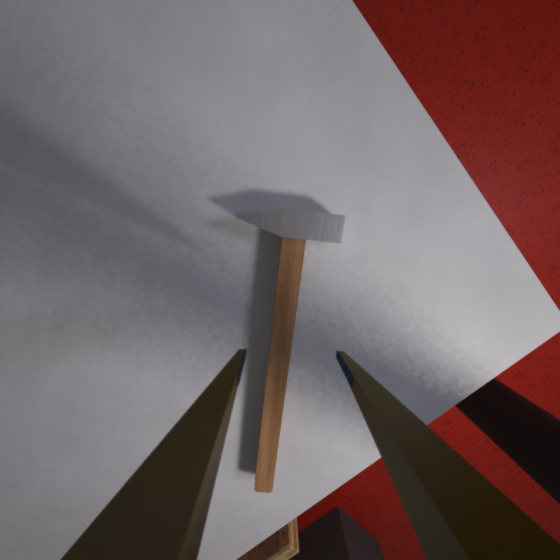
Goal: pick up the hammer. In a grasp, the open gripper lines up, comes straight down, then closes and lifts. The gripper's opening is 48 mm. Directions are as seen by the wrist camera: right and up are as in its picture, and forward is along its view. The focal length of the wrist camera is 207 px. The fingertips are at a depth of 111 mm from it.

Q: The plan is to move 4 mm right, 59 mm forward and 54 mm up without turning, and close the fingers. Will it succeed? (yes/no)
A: yes

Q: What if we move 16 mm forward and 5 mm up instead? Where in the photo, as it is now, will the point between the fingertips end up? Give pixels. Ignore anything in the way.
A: (290, 335)

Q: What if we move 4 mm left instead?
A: (284, 352)

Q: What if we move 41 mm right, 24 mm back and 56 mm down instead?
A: (393, 508)

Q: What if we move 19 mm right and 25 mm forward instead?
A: (318, 339)

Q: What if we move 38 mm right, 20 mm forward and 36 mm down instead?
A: (349, 399)

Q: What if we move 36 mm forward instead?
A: (288, 334)

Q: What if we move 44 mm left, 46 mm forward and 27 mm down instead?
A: (230, 367)

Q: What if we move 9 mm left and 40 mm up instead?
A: (274, 277)
